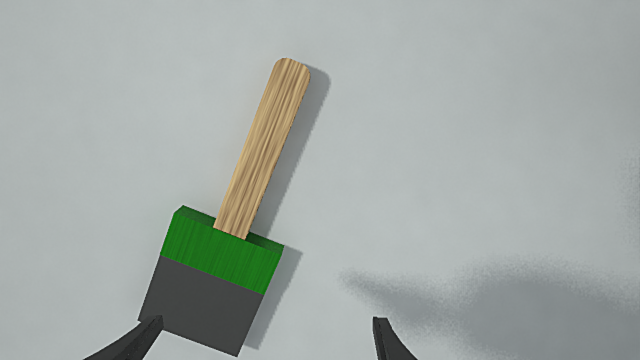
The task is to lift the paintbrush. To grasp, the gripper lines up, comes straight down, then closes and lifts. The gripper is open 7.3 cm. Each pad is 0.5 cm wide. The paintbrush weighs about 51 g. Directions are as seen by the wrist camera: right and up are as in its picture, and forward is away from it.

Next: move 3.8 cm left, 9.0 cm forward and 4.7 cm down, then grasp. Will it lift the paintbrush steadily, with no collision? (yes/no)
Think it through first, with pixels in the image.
Open fingertips: (162, 343) and (286, 345)
Their height above the table: 0.9 cm
Way in: clear.
The fingers overlap it by 0.3 cm from their tips.
They meet a corner or a slope.
That's too steep for friction to hold.
Answer: no

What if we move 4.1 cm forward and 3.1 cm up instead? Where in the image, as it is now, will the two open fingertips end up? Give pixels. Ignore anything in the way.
(200, 219) and (359, 219)
